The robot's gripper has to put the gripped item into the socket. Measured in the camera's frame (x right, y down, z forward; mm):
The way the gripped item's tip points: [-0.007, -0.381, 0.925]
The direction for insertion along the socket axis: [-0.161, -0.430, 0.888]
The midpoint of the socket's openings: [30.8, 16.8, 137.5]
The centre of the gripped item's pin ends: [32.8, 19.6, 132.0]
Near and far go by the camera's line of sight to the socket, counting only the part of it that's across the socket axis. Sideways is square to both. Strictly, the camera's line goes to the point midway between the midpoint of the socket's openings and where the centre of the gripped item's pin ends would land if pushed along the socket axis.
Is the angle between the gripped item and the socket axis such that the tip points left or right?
Right
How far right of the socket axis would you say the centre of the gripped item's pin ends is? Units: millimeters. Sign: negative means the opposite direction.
0.7
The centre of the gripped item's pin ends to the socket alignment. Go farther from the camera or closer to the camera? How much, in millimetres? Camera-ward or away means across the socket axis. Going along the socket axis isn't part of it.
0.5 mm closer
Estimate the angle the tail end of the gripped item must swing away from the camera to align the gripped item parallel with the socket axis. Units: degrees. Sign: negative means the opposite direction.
8
